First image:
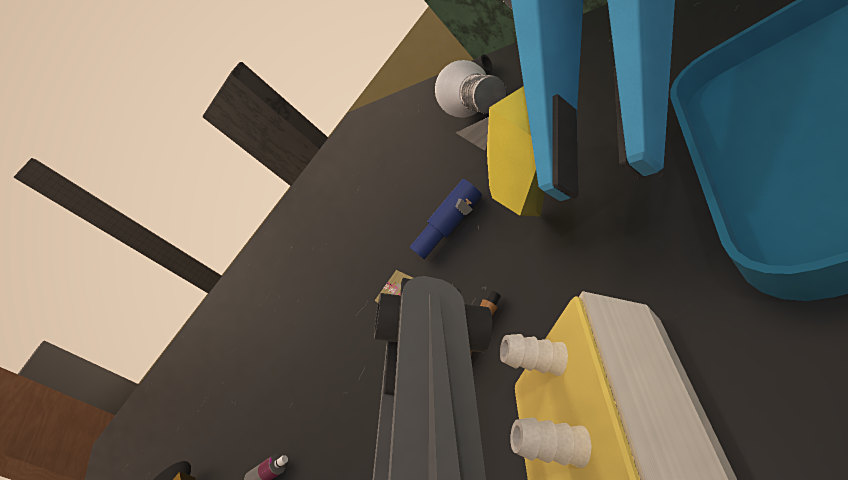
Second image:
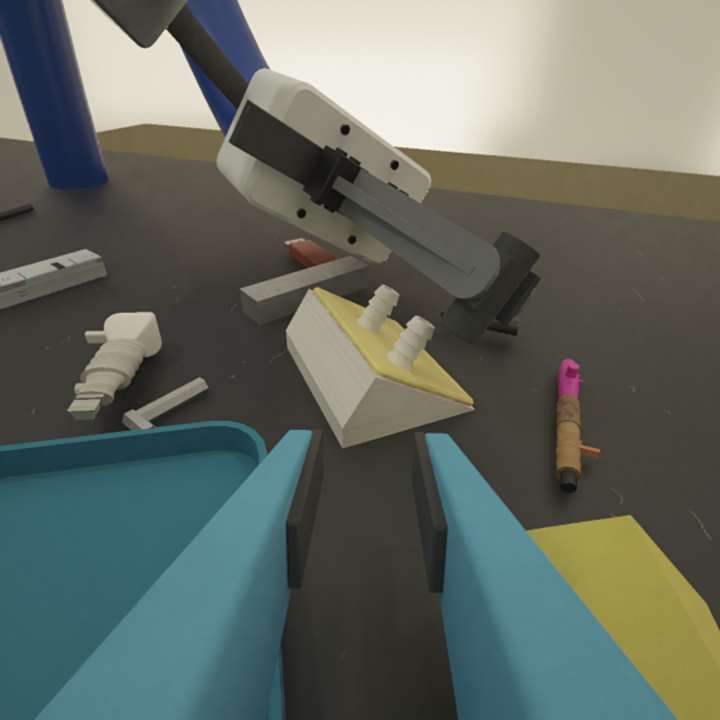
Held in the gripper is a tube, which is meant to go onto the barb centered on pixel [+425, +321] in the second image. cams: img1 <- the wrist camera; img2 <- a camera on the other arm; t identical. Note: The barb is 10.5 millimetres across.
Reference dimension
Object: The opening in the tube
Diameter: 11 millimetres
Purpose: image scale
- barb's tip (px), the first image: [504, 348]
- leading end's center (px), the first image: [485, 329]
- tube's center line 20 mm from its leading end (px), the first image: [426, 322]
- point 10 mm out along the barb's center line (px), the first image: [473, 342]
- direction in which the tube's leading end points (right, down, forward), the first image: [0.98, 0.14, 0.13]
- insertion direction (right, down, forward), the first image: [0.97, 0.21, 0.14]
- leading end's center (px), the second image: [456, 333]
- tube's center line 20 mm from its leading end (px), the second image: [491, 285]
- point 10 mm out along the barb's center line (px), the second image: [440, 298]
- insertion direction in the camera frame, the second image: [-0.51, 0.81, 0.30]
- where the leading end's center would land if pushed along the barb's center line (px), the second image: [451, 341]
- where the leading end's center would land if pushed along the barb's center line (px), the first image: [495, 331]

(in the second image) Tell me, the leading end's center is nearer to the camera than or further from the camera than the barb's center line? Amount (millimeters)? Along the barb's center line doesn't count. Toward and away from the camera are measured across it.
4.3 mm nearer

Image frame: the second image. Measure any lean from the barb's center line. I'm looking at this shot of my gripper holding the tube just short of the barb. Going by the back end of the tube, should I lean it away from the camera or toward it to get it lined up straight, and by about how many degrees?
Toward the camera, 4°

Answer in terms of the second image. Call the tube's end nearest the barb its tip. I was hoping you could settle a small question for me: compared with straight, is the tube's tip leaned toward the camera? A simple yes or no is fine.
Yes

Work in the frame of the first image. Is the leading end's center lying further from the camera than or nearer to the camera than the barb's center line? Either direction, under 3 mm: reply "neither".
further

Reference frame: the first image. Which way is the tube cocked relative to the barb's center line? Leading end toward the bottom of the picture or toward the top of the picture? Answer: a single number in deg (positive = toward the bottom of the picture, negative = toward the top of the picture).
-4

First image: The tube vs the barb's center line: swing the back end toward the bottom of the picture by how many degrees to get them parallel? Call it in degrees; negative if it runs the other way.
-4
